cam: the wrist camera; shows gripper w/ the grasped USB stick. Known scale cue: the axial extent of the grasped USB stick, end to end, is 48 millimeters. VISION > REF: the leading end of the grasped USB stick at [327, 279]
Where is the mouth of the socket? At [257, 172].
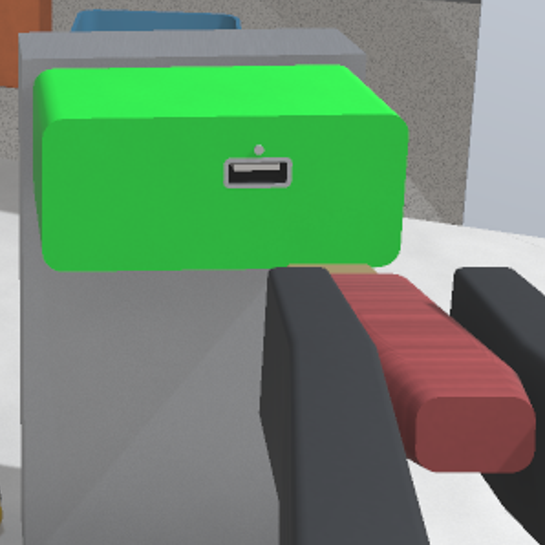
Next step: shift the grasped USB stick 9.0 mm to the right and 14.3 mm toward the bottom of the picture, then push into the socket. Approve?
No. Tilt the grasped USB stick's tail end 9.1° toward the bottom of the picture, pivoting on its tip. Then make that move, and guide it straight in.
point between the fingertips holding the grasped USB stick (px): [385, 344]
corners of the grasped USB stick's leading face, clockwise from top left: [286, 264], [369, 264], [368, 294], [285, 294]
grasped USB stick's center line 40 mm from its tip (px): [443, 401]
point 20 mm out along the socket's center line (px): [283, 213]
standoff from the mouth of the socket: 73.3 mm
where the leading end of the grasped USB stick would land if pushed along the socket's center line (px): [218, 108]
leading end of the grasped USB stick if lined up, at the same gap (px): [381, 368]
